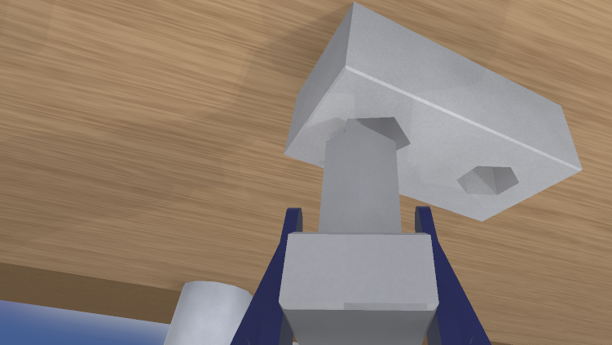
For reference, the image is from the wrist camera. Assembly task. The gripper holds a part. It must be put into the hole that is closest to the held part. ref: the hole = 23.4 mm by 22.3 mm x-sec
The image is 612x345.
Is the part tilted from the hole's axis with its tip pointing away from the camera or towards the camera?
away
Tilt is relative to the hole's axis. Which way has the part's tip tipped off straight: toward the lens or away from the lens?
Away from the lens, by 3.6°.
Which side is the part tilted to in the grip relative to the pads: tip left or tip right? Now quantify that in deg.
right, 1.2 deg
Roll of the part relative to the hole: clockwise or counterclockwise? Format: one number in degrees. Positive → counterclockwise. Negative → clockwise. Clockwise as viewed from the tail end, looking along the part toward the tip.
+28.5
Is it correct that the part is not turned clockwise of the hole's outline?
Yes
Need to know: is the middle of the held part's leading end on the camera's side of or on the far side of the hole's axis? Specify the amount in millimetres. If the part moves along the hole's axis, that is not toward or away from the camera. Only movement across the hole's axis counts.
camera's side, 3.1 mm
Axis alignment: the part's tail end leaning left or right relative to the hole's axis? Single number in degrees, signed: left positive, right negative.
-3.3
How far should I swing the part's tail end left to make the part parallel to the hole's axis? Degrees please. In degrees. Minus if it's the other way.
+3.3
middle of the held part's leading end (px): [360, 148]
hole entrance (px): [374, 137]
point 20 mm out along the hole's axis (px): [370, 192]
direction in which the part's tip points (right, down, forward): [0.01, -0.74, 0.67]
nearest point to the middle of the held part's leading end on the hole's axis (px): [373, 155]
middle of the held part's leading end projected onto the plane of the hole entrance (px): [362, 131]
